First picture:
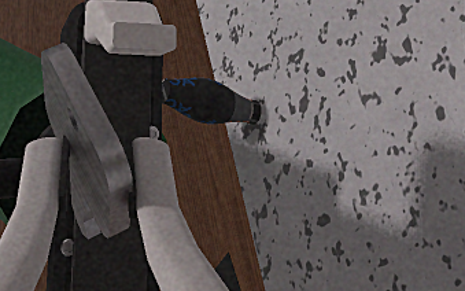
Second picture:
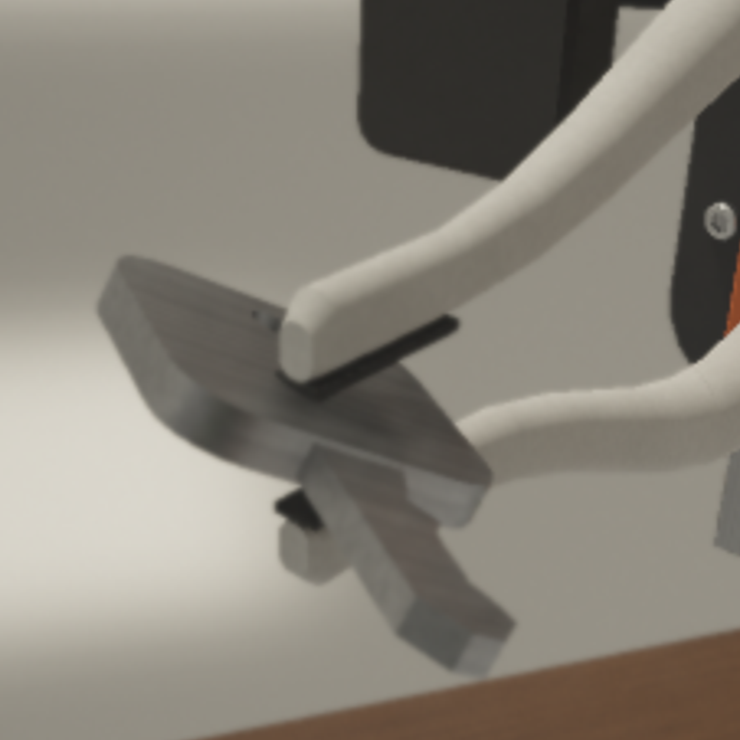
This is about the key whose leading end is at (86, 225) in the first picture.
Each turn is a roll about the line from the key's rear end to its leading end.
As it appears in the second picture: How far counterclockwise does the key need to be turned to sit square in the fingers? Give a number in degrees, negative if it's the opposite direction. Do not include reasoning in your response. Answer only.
+26
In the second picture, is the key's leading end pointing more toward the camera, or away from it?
toward
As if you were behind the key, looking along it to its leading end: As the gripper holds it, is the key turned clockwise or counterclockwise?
counterclockwise
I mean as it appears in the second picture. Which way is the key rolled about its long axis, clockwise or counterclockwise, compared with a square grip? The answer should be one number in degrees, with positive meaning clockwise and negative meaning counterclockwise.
+26
